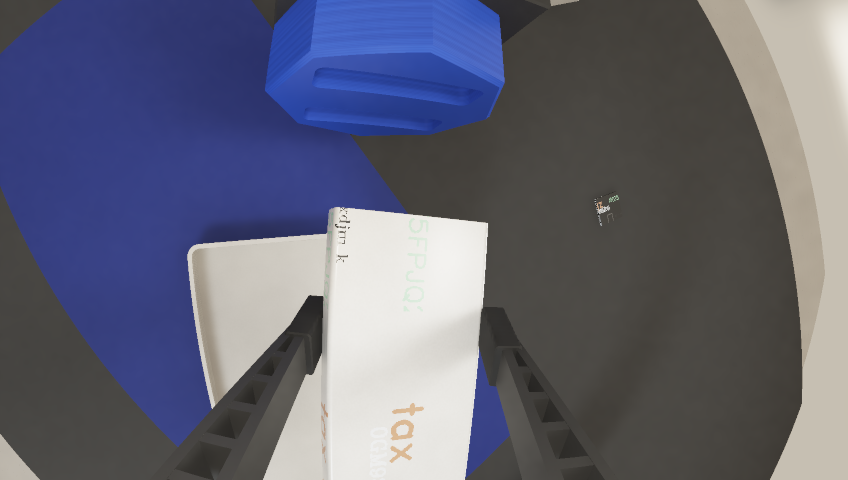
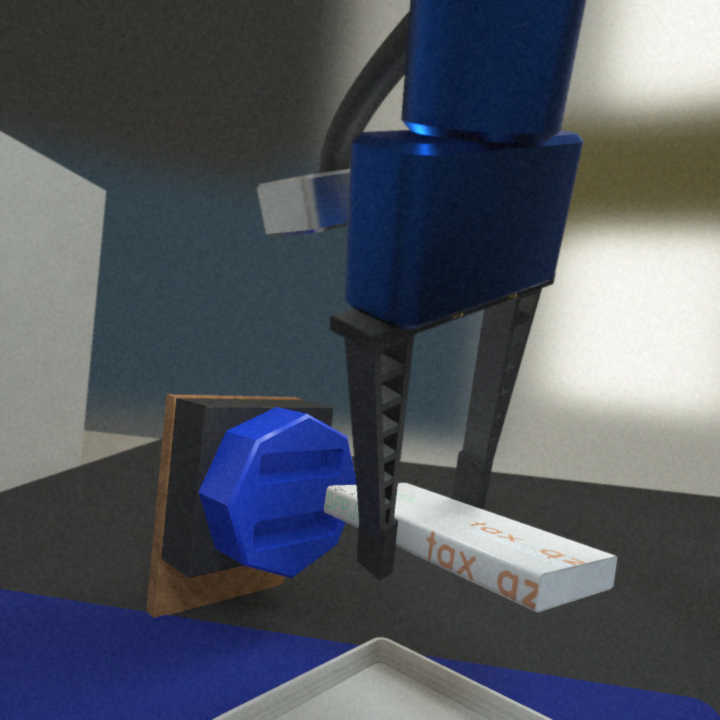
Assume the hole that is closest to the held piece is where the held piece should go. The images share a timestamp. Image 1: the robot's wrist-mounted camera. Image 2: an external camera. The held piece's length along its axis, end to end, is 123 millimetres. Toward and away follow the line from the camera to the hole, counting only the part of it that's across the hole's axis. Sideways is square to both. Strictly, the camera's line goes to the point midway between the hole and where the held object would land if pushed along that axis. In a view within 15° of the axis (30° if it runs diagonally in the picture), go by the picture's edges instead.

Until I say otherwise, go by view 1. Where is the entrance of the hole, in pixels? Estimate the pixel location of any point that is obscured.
(399, 87)
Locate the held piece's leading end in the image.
(411, 216)
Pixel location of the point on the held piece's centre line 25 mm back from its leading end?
(407, 283)
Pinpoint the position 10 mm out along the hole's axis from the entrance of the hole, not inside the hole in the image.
(399, 111)
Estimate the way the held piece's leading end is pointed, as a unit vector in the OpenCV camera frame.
[0.06, -1.00, 0.03]
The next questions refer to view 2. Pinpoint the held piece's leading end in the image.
(368, 497)
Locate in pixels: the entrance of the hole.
(304, 465)
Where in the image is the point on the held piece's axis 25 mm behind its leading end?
(400, 509)
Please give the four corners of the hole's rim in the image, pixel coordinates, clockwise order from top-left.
(261, 453), (344, 448), (341, 475), (258, 484)
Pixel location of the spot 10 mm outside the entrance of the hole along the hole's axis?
(314, 468)
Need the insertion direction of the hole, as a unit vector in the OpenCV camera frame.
[-0.70, -0.07, 0.71]
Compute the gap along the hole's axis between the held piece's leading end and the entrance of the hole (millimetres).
47.3 mm
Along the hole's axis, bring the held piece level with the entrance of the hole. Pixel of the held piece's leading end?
(312, 478)
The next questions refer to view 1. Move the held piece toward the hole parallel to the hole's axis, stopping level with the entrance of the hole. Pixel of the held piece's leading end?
(412, 97)
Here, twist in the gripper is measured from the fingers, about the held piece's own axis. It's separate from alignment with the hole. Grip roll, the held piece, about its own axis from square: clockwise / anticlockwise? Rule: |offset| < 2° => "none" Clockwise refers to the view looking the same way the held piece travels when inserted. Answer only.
Clockwise
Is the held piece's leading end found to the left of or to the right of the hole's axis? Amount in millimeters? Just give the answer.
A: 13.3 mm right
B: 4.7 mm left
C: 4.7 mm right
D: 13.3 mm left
C
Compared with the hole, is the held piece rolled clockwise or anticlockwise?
Clockwise
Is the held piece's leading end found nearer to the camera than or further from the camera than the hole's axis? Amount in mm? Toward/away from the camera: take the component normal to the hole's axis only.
Further, 10.4 mm
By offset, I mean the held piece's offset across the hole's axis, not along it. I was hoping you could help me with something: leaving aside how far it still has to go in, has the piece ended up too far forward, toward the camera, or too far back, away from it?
back
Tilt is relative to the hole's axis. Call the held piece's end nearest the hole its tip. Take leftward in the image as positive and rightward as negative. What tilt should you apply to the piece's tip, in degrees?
3.7°
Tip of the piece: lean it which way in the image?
Left
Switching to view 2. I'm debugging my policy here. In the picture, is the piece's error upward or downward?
Downward
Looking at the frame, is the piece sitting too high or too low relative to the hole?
Too low
